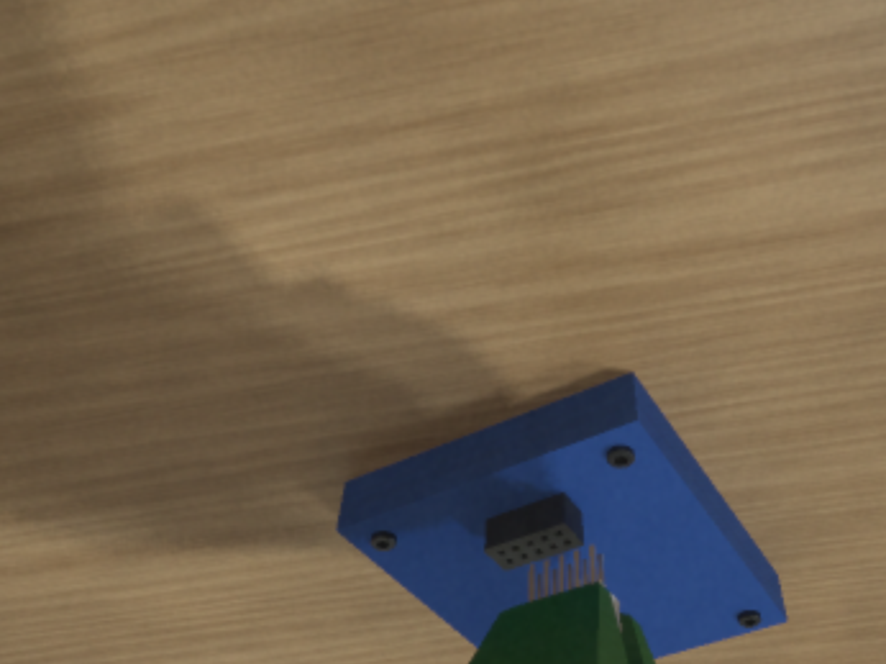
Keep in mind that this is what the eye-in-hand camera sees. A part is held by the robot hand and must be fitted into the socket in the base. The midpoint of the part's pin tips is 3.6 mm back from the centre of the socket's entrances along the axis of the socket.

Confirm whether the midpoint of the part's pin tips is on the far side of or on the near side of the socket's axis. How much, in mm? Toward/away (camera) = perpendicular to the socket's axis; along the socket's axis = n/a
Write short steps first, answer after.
Leading end at [566, 560], socket at [533, 548]
Gap along the axis ≈ 3.6 mm
Pushed straight in, it lands at [566, 540]
Its miss has a component of 7.6 px to the near side
Scale that way ≈ 3.78 px/mm
Offset = 7.6 / 3.78 = 2.0 mm
So: Near side, 2.0 mm
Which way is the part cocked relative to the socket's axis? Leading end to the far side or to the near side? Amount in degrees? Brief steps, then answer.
If it were straight, the part would be seen about 57° from end-on
It's seen about 56° from end-on
Its back end leans 57 - 56 = 1° to the near side, so its leading end points to the far side
So: Far side, 1 deg
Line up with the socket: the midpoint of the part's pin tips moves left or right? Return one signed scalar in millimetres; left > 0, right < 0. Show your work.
Leading end at [566, 560], socket at [533, 548]
Gap along the axis ≈ 3.6 mm
Pushed straight in, it lands at [566, 540]
Its miss has a component of 32.1 px right
Scale that way ≈ 6.5 px/mm
Offset = 32.1 / 6.5 = 4.9 mm
So: +4.9
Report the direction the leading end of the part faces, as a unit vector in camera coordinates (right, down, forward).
[-0.01, -0.64, 0.77]
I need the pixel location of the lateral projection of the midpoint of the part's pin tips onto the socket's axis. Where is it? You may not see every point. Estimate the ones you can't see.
[533, 568]
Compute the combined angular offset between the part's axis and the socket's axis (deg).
1 deg
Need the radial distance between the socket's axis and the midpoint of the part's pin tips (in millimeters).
5.3 mm
